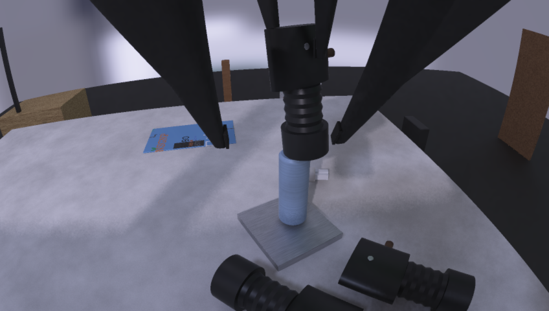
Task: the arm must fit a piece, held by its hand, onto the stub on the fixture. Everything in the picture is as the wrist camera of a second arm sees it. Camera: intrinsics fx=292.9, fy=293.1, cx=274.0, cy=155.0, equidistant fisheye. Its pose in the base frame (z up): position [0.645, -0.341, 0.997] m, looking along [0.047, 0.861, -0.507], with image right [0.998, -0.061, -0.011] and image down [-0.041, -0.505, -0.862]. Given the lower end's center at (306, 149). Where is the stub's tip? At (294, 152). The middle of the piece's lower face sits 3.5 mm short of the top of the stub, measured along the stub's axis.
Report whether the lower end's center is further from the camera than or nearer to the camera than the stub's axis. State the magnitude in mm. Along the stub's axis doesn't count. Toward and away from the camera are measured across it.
0.5 mm nearer

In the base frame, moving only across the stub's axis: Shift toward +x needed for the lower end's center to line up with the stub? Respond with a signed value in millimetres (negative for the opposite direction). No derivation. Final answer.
-8.7

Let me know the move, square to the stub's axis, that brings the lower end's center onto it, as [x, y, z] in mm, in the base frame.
[-8.7, 1.9, 0.0]

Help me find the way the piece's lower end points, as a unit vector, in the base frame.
[0.09, -0.04, -1.00]

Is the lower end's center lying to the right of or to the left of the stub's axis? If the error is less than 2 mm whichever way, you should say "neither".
Right

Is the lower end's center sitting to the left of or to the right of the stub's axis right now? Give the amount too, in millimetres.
8.9 mm right

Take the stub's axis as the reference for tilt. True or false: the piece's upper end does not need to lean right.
false

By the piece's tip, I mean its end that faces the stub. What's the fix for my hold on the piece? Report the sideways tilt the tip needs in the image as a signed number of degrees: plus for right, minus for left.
-5°

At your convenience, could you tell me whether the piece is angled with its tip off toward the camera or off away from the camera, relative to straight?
Toward

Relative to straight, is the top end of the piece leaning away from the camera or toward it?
It leans 2 degrees away from the camera.
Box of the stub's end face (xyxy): [281, 146, 308, 160]
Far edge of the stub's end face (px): (295, 146)
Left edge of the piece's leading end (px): (283, 150)
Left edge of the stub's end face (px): (281, 152)
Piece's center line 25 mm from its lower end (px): (304, 120)
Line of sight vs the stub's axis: 60°
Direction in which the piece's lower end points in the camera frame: [0.10, 0.88, 0.47]
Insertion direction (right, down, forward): [0.01, 0.86, 0.51]
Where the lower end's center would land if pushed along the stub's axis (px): (305, 153)
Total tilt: 6°
